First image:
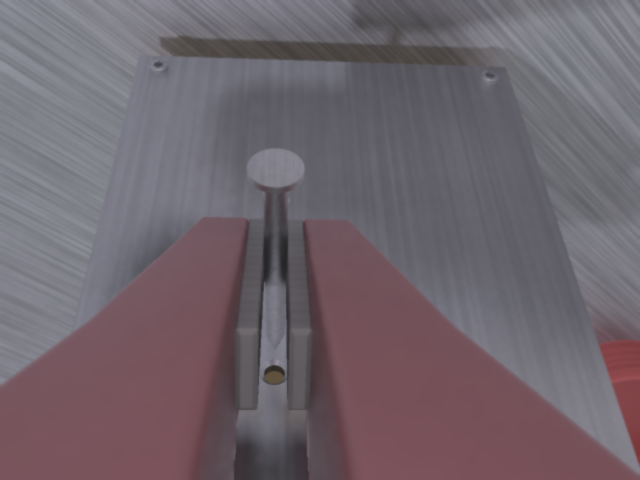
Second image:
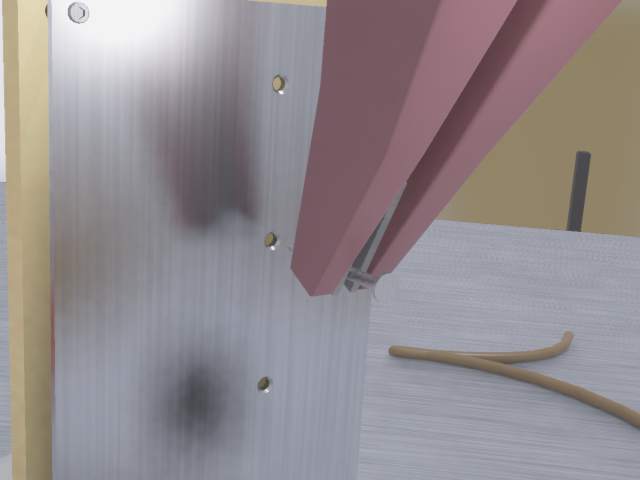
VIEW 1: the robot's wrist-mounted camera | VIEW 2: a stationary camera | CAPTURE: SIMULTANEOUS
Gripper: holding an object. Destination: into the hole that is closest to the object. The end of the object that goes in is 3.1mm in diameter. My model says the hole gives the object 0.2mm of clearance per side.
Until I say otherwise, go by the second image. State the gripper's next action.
It's lined up and straight, so slide it straight in.
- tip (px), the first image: (275,348)
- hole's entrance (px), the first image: (274,372)
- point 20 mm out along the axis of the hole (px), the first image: (275,300)
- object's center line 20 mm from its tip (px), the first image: (275,269)
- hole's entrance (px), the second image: (272,240)
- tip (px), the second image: (287,247)
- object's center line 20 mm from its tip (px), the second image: (334,266)
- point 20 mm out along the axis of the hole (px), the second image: (316,259)
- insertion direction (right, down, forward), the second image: [-0.58, -0.22, 0.79]
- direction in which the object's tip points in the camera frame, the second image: [-0.58, -0.22, 0.78]
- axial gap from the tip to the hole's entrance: 7 mm
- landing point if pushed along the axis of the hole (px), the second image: (272,240)
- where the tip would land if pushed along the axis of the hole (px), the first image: (274,372)
